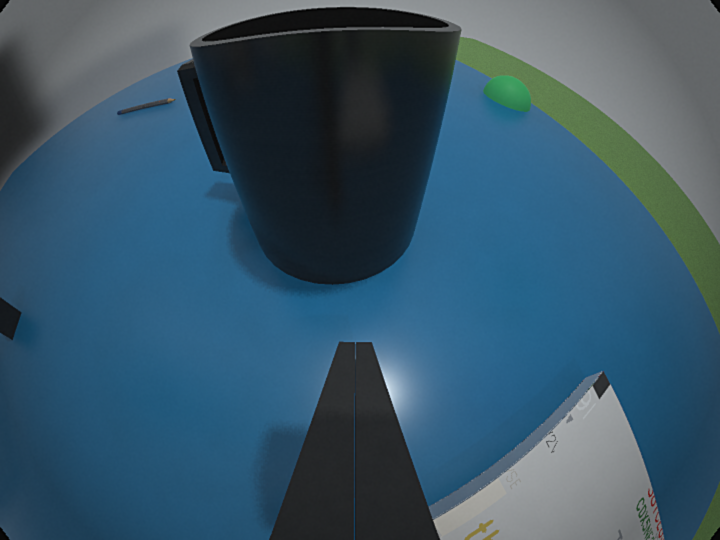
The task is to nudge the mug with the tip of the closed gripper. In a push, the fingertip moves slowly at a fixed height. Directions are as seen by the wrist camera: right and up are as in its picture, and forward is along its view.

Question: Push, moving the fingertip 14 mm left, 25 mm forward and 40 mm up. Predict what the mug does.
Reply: It slides along with almost no turn.

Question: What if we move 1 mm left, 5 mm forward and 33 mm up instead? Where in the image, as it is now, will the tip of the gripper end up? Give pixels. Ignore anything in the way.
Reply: [353, 255]

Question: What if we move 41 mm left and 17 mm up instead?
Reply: [235, 302]

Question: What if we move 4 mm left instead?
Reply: [343, 355]

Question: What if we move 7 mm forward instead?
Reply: [355, 350]

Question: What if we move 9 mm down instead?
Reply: [355, 382]
